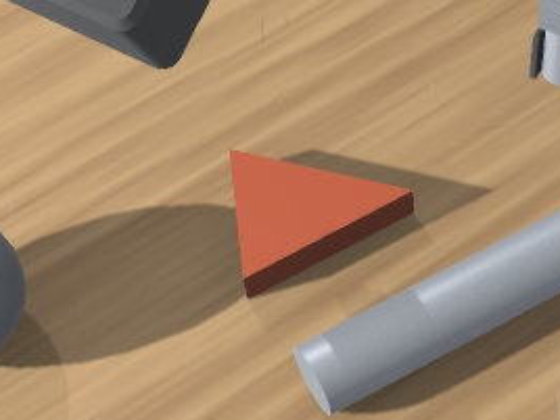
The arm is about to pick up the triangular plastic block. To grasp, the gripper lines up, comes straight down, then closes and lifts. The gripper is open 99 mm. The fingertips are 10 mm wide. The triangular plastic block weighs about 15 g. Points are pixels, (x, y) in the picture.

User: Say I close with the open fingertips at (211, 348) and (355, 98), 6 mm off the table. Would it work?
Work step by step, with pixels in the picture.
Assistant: Way in: clear.
The fingers overlap it by 7 mm from their tips.
Width at the pads: 43 mm
Once gripped, the pads press on it about 5° from head-on.
Weight: about 15 g
Center of mass: (297, 216), 8 mm horizontally from the middle of where it's gripped
The pads can hold that.
Answer: Yes
